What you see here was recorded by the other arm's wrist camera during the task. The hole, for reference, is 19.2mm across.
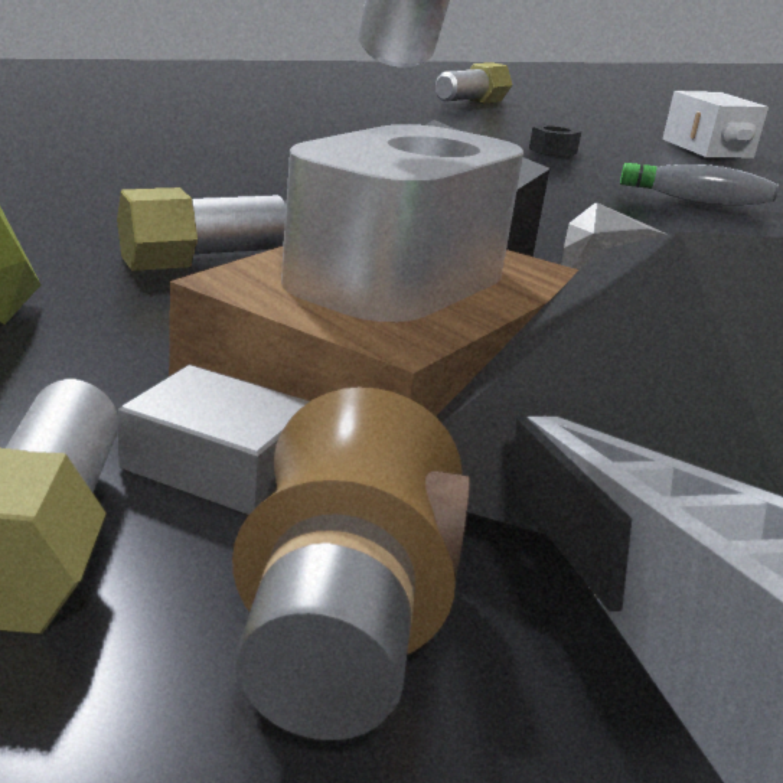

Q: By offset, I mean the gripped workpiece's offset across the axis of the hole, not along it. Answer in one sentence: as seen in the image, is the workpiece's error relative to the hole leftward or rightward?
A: Its error is leftward.
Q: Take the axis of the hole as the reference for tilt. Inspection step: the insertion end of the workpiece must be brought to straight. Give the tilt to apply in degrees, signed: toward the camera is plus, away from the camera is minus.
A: 19.3°
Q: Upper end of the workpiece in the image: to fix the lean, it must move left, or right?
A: left
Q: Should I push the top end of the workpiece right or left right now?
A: Left
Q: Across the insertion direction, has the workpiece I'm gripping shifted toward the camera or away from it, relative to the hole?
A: It has shifted away from the camera.
